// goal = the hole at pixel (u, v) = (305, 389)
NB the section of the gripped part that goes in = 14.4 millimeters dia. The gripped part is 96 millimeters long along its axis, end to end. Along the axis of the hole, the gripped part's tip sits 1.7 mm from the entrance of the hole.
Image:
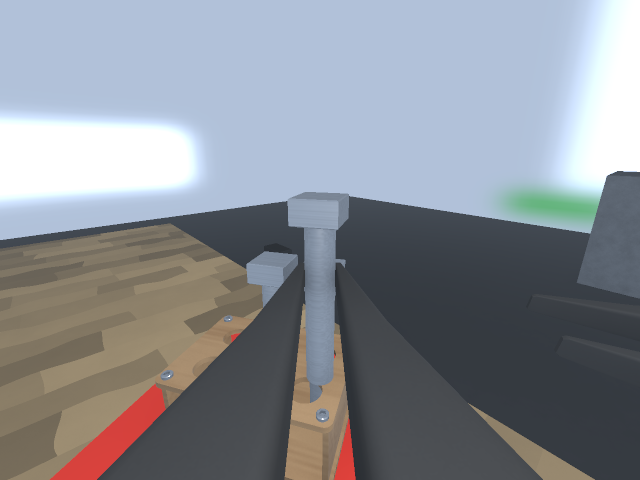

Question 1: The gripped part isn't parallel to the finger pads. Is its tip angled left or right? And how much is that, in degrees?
0°
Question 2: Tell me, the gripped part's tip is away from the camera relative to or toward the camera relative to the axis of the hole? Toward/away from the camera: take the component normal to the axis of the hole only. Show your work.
Tip at (320, 375), hole at (305, 389)
Gap along the axis ≈ 1.7 mm
Pushed straight in, it lands at (320, 377)
Its miss has a component of 11.6 px away from the camera
Scale that way ≈ 1.45 px/mm
Offset = 11.6 / 1.45 = 8.0 mm
Final answer: Away
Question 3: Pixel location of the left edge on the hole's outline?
(288, 390)
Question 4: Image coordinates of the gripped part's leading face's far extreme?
(319, 365)
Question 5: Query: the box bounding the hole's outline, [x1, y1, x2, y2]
[288, 377, 322, 403]
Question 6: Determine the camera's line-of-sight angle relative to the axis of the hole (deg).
46°
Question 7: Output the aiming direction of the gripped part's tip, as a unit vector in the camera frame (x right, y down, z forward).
[0.00, 0.96, 0.29]
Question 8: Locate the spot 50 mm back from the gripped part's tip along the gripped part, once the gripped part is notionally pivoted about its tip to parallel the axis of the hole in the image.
(320, 290)
